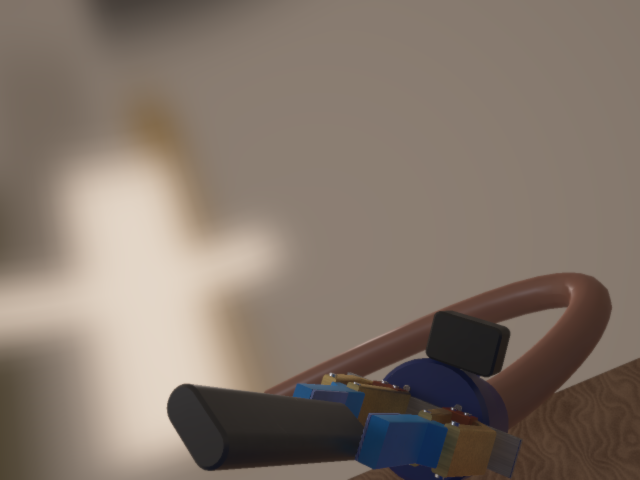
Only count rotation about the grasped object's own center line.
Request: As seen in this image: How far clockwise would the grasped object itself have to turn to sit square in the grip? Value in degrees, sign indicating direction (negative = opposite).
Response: -27
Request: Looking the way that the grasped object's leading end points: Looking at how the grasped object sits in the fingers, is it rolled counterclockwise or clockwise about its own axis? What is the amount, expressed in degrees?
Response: Counterclockwise, 27°
